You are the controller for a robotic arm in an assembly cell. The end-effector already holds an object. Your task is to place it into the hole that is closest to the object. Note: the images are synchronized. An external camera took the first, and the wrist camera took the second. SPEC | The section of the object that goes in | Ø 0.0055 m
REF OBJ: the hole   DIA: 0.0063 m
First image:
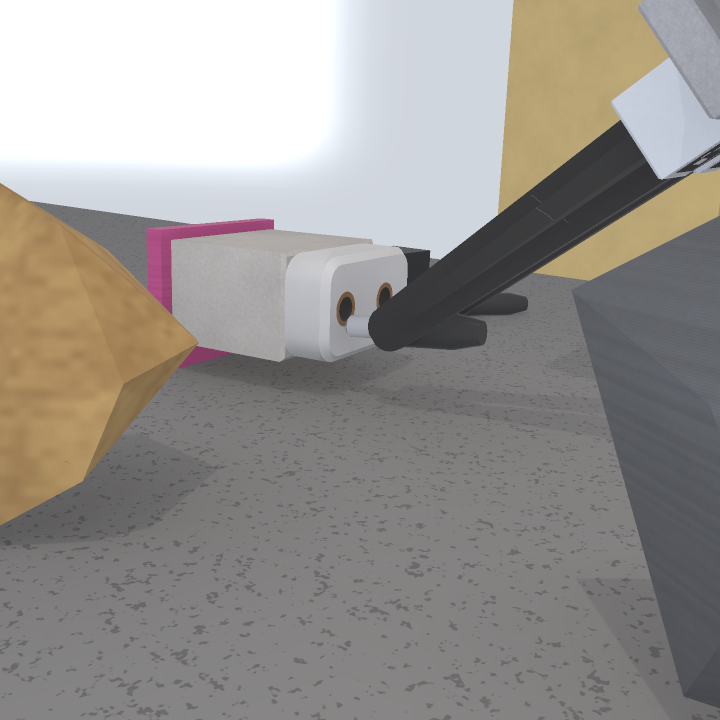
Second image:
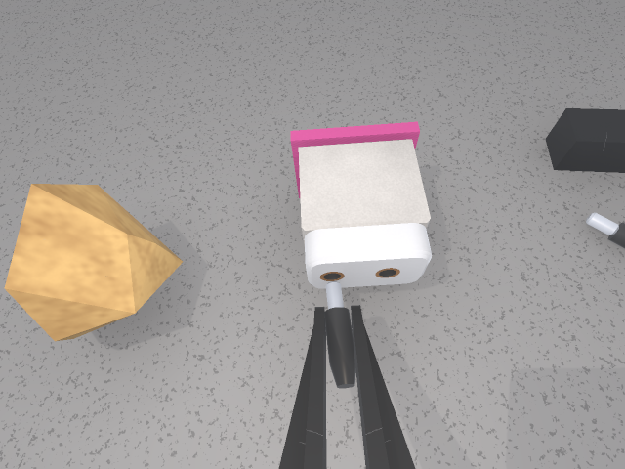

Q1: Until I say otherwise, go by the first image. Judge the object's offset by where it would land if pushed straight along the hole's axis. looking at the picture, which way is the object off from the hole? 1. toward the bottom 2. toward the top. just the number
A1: 1
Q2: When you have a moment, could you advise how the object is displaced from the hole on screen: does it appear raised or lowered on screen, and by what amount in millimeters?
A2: Lowered, 4 mm
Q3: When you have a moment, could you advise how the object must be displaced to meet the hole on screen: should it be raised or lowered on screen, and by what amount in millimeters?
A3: Raised, 4 mm
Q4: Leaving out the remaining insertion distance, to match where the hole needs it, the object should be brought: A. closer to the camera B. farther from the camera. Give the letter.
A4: A
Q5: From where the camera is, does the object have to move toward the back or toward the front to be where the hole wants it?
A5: front
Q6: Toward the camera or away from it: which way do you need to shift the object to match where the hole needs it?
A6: Toward
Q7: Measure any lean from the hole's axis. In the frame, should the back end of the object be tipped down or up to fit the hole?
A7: down
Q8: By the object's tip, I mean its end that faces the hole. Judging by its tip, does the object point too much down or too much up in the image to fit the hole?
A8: down
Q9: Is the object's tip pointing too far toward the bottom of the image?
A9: Yes
